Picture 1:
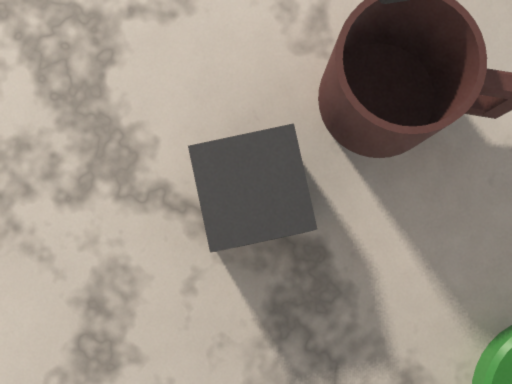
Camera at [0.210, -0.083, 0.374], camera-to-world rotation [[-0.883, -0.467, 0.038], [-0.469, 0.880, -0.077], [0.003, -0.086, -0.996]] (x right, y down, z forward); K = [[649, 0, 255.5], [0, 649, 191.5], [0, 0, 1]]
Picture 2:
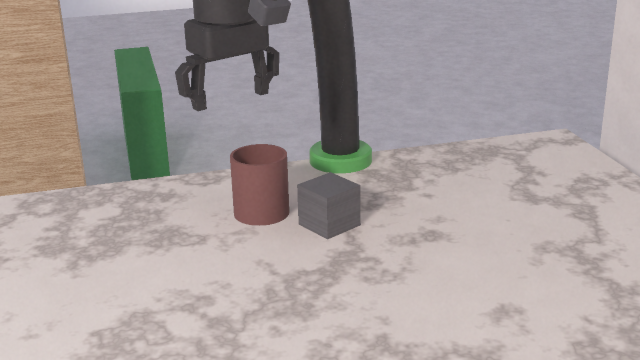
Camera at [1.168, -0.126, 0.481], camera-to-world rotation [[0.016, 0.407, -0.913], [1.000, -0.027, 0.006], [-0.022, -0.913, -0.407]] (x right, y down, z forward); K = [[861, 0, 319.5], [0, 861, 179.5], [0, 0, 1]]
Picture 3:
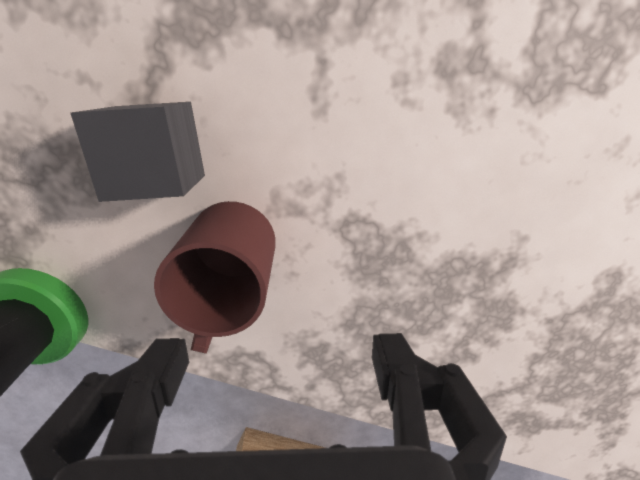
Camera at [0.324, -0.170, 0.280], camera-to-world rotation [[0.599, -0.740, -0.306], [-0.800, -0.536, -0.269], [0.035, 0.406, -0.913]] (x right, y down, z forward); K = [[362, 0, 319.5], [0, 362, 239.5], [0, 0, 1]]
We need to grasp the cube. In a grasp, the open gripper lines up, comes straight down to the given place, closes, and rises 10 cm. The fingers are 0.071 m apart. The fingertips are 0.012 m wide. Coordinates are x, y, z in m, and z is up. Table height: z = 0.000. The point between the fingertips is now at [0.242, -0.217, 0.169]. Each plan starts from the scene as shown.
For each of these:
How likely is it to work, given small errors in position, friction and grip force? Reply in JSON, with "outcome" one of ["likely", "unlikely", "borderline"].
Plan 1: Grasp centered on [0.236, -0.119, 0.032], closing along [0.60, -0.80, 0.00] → {"outcome": "unlikely"}
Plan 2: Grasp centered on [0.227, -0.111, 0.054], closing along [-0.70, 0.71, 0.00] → {"outcome": "borderline"}
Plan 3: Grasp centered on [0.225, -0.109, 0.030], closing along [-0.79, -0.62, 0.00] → {"outcome": "likely"}
